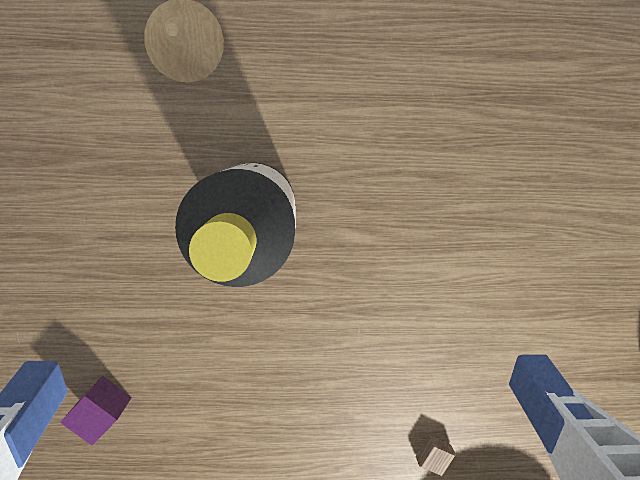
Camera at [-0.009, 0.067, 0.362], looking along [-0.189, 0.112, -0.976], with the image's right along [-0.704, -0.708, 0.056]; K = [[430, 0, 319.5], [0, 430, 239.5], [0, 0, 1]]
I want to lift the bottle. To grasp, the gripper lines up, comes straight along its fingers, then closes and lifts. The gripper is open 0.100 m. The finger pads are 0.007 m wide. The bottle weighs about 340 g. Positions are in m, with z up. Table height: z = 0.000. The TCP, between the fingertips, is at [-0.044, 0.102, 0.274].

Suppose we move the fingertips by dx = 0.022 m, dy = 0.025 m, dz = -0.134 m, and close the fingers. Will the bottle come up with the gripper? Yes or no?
Yes

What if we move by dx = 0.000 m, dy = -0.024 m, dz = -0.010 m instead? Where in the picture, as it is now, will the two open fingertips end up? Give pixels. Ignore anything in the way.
[153, 285] and [566, 284]

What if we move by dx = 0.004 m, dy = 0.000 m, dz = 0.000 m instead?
[48, 364] and [501, 358]
